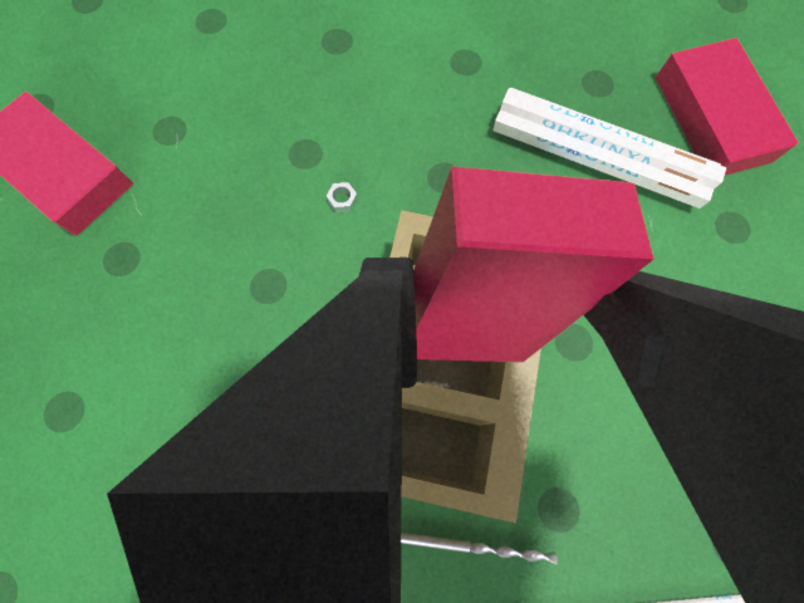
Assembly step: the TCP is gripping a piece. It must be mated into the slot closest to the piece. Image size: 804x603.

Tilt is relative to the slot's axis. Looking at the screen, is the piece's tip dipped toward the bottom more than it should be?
Yes
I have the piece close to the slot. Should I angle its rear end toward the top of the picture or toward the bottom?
Bottom
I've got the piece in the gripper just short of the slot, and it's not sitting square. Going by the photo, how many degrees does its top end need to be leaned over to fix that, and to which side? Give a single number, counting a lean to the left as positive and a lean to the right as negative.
8.4°
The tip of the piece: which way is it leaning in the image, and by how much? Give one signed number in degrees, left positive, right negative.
8.4°
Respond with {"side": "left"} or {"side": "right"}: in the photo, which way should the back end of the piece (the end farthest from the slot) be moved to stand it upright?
{"side": "left"}
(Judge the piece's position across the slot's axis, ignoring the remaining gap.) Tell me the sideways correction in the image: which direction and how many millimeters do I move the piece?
Left, 1 mm
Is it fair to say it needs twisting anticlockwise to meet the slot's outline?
No
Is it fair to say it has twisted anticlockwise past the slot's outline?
Yes
